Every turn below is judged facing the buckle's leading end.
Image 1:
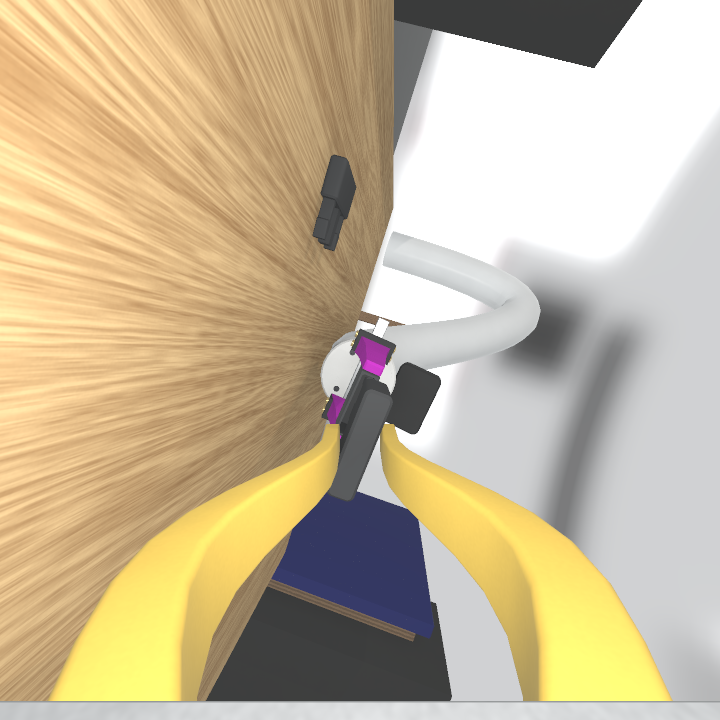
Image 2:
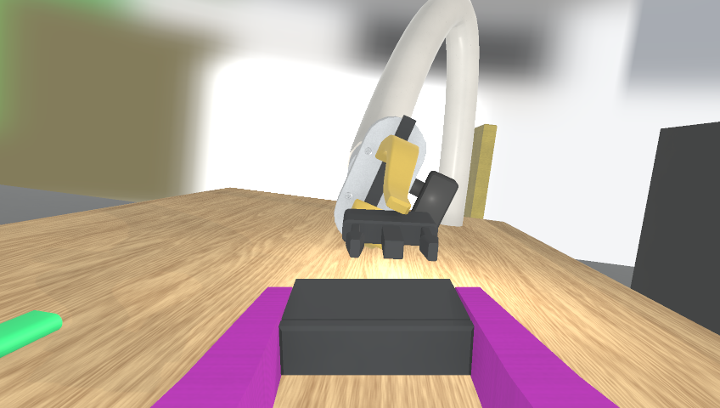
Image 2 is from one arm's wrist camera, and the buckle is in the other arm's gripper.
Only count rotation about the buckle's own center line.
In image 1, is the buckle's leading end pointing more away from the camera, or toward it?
away
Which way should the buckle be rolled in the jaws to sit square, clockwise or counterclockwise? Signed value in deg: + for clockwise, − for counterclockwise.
21
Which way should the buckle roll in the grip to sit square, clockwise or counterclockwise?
clockwise
